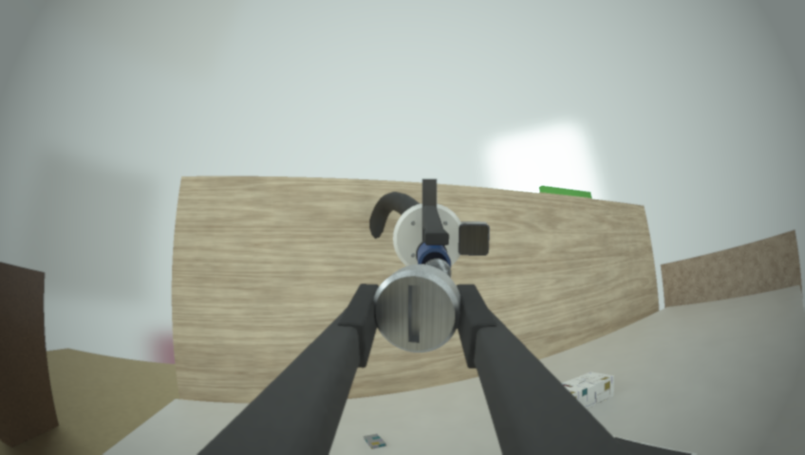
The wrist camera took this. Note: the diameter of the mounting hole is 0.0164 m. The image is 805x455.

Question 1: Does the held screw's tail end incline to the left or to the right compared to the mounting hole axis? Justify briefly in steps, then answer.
Leading end at (437, 273)
50 mm back along its center line: (421, 301)
If it were straight, that would be at (445, 302)
The difference has a component of 23.8 px to the left
At about 2.63 px/mm, that's 23.8 / 2.63 = 9.0 mm
Its tail end leans asin(9.0 / 50) = 10° that way, so its leading end points to the right
Answer: Left

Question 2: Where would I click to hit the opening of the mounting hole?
(434, 264)

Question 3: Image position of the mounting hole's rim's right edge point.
(448, 264)

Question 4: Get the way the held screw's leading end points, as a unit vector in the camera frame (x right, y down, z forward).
[0.23, -0.07, 0.97]

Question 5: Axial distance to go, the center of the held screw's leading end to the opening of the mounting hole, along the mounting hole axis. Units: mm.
Hard to tell when looking along the axis: roughly 18 to 38 mm. A side view would help.

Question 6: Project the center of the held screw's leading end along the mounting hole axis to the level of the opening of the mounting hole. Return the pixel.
(434, 264)
